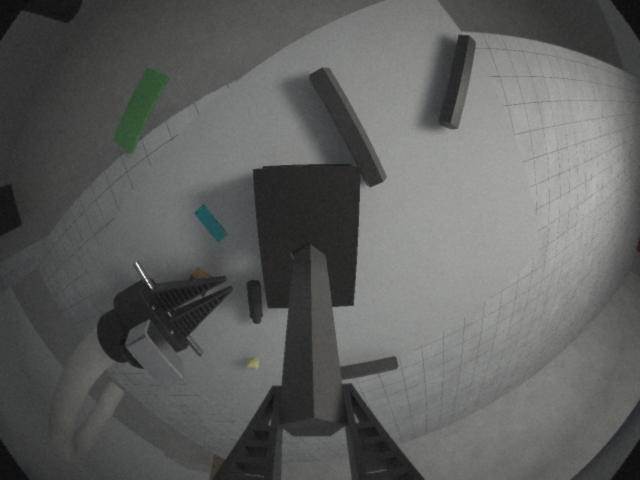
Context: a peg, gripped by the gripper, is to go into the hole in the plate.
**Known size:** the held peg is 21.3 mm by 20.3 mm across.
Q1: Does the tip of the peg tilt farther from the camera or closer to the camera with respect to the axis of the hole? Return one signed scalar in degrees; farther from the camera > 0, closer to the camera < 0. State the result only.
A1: -4

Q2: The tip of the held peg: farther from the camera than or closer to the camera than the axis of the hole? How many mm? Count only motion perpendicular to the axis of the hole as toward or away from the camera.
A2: closer, 13.4 mm

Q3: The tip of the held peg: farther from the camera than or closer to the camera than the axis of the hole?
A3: closer

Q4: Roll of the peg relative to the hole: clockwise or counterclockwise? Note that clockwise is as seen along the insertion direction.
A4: clockwise
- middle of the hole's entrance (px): [306, 257]
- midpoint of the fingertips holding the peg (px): [312, 391]
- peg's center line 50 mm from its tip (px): [310, 306]
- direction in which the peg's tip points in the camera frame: [-0.04, -0.42, 0.91]
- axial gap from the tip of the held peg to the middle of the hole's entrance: 30.5 mm
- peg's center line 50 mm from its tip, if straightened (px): [310, 301]
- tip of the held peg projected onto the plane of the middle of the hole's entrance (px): [309, 242]
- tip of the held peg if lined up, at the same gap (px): [306, 275]
